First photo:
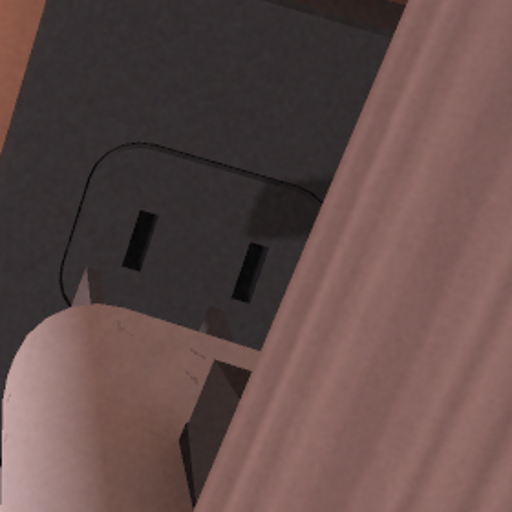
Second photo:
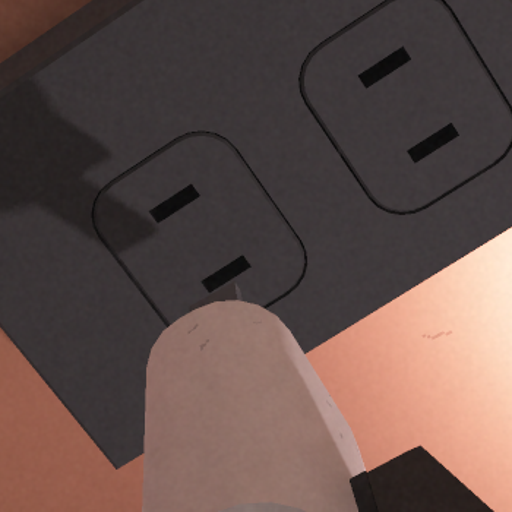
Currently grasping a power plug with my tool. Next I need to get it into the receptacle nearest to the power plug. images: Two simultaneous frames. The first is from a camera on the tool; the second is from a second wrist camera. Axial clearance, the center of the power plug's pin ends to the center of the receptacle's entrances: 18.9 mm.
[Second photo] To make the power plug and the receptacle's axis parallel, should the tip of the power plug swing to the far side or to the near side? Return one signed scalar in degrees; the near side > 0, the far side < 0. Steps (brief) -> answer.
Tip at (241, 339)
30 mm back along its center line: (263, 474)
If it were straight, that would be at (273, 489)
The difference has a component of 16.1 px to the near side
At about 8.98 px/mm, that's 16.1 / 8.98 = 1.8 mm
Its tail end leans asin(1.8 / 30) = 3° that way, so its tip points to the far side
So: 3
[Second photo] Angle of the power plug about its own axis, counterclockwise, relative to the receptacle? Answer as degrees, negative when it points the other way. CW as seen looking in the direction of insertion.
-3
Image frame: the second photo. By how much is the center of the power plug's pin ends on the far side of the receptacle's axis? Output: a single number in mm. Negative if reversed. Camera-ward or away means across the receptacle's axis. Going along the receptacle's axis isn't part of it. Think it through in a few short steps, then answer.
The second photo: tip at (241, 339), receptacle at (200, 239)
The first photo: tip at (143, 315), receptacle at (195, 257)
Let g be the gap along the axis, d the offset away from the second photo's camera, and s the offset to the right in the second photo
s ≈ 2.8 mm
In the second photo it looks 12.7 mm out along the axis: 0.4 g + 0.92 d - 0.02 s = 12.7
In the first photo it looks 4.8 mm out along the axis: 0.38 g - 0.7 d + 0.6 s = 4.8
Solving: g = 18.7 mm, d = 5.7 mm
So: 5.7
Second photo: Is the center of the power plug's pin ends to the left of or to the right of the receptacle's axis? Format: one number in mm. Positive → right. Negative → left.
2.8
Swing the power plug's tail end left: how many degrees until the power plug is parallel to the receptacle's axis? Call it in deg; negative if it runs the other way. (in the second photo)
-1
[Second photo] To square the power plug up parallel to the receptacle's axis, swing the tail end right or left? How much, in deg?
1° right
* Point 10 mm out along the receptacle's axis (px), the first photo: (201, 293)
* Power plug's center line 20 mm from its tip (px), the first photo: (164, 421)
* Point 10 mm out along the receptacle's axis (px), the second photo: (205, 270)
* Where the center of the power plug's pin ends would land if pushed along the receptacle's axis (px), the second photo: (227, 273)
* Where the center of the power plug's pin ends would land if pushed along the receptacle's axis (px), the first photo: (139, 242)
